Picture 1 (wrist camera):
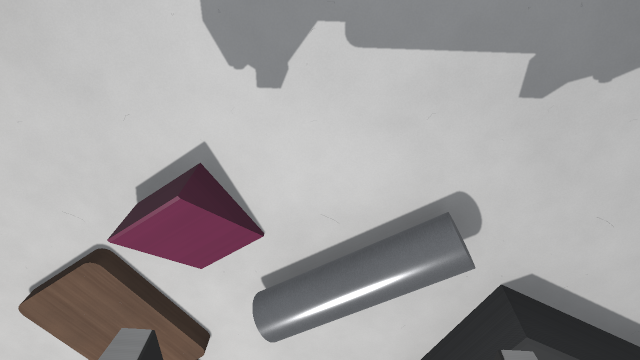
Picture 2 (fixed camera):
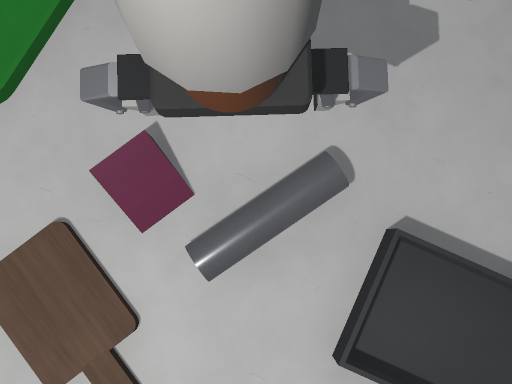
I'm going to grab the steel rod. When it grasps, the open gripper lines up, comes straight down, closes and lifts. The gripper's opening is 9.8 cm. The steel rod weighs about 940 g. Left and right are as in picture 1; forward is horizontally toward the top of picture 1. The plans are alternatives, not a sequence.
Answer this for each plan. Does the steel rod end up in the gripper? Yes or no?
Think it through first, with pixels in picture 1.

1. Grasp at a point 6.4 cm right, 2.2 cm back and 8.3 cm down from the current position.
Open fingertips: (360, 235) and (556, 245)
Their height above the table: 3.5 cm
Way in: clear.
Between the pads: nothing. They close 0.3 cm short of it.
Answer: No

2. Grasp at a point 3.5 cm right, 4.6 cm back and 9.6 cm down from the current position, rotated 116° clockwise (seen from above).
Open fingertips: (348, 309) and (442, 193)
Their height above the table: 2.2 cm
Way in: a finger hits the steel rod at (338, 317).
Answer: No
